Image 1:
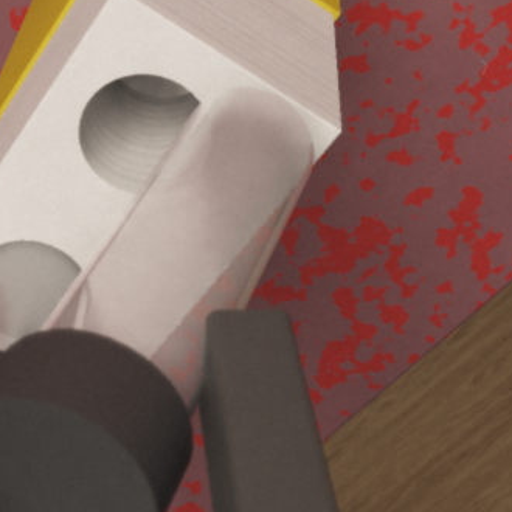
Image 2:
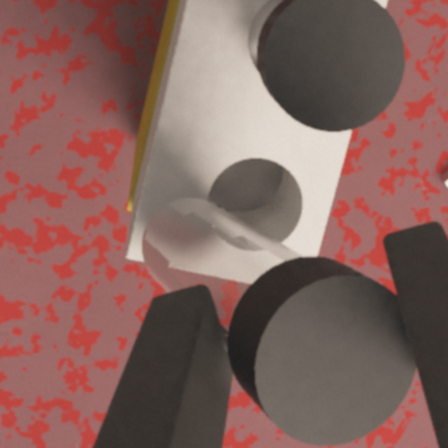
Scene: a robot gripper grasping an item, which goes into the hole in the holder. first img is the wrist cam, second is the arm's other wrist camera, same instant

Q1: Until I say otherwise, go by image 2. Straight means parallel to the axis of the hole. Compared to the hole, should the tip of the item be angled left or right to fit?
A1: Right.
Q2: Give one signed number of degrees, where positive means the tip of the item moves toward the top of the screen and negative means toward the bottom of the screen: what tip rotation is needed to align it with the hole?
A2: 3
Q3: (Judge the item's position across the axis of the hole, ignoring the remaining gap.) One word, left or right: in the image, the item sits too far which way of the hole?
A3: left
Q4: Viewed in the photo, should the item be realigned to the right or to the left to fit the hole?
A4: Right
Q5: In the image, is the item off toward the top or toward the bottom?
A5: Bottom
